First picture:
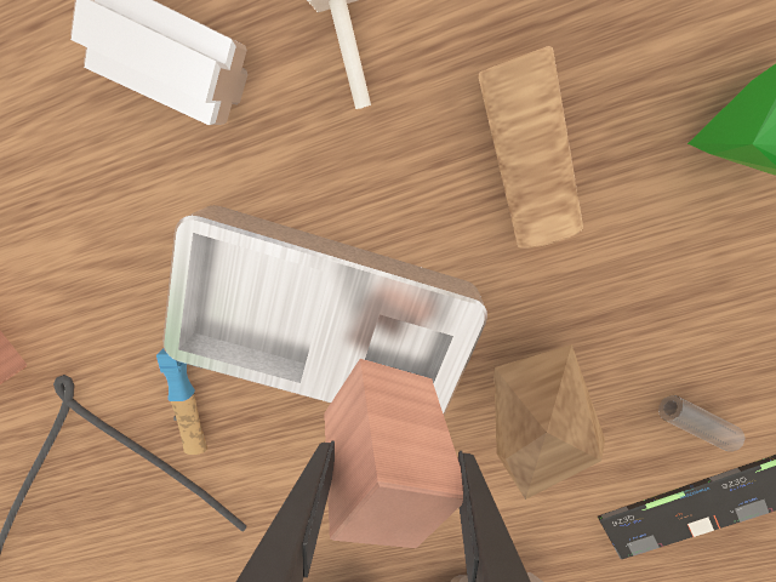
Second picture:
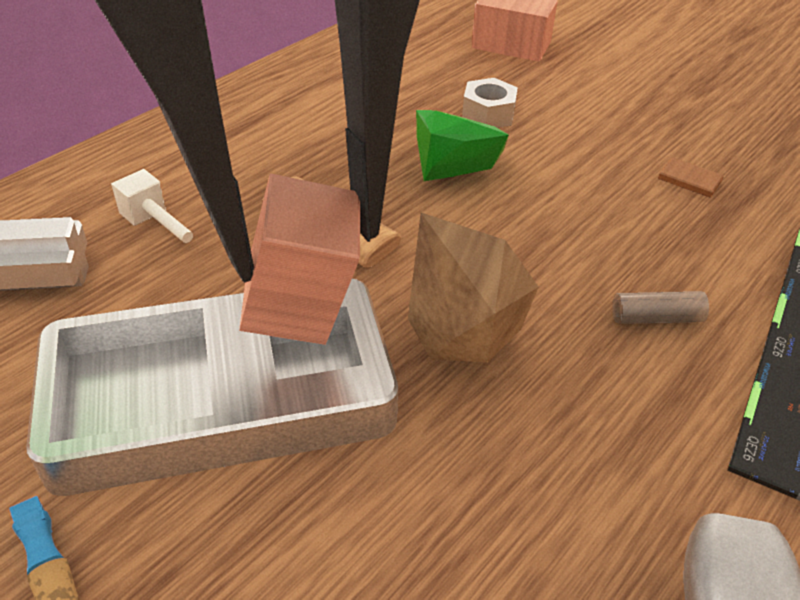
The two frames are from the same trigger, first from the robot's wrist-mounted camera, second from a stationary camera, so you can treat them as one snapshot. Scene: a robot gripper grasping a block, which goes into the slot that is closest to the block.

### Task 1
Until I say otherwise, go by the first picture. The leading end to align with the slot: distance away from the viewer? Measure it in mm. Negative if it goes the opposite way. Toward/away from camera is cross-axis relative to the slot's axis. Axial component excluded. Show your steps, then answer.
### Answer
The first picture: leading end at [377, 394], slot at [404, 357]
The second picture: leading end at [285, 305], slot at [313, 341]
Let g be the gap along the axis, d the offset away from the first picture's camera, and s the offset to the right in the first picture
s ≈ -9.0 mm
In the first picture it looks 12.2 mm out along the axis: 0.52 g + 0.85 d + 0.05 s = 12.2
In the second picture it looks 11.8 mm out along the axis: 0.68 g - 0.68 d + 0.26 s = 11.8
Solving: g = 22.1 mm, d = 1.3 mm
So: -1.3
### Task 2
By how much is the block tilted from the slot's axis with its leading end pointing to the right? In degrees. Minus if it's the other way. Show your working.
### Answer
Leading end at [377, 394]
30 mm back along its center line: [392, 477]
If it were straight, that would be at [370, 462]
The difference has a component of 21.9 px to the right
At about 3.69 px/mm, that's 21.9 / 3.69 = 5.9 mm
Its back end leans asin(5.9 / 30) = 11° that way, so its leading end points to the left
So: -11
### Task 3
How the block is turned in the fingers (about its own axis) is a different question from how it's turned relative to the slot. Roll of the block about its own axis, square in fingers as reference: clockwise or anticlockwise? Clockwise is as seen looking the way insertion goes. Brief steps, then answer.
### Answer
Across its leading end, its midline runs from [343, 385] to [409, 402]
Square in the fingers, that would run from [339, 398] to [414, 390]
So it's rolled about 27° clockwise
So: Clockwise
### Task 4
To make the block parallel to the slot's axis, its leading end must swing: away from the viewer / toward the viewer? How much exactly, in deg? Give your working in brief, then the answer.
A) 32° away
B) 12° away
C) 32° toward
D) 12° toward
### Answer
Leading end at [377, 394]
30 mm back along its center line: [392, 477]
If it were straight, that would be at [370, 462]
The difference has a component of 17.8 px away from the viewer
At about 2.8 px/mm, that's 17.8 / 2.8 = 6.4 mm
Its back end leans asin(6.4 / 30) = 12° that way, so its leading end points toward the viewer
So: B
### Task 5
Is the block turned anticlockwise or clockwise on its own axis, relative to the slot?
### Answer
Clockwise
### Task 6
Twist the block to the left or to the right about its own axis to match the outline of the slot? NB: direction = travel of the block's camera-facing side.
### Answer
Left
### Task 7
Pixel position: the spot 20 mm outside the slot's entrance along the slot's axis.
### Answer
[404, 388]
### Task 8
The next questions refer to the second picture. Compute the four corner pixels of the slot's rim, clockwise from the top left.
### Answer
[266, 318], [346, 306], [362, 365], [276, 379]
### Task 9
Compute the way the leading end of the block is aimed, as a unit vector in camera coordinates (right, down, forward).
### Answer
[-0.30, 0.62, 0.73]
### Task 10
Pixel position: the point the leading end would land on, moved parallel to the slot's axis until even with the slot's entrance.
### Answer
[290, 352]
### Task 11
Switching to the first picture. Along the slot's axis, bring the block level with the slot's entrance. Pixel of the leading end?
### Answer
[380, 359]
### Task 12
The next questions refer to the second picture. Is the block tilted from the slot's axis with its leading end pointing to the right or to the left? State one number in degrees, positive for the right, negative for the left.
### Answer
-15
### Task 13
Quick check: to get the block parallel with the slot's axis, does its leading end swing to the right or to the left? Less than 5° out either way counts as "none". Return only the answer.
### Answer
Right
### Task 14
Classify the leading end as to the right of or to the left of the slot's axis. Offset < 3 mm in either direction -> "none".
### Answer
Left
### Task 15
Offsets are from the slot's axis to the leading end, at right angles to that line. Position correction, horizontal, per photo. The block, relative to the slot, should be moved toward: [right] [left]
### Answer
Right
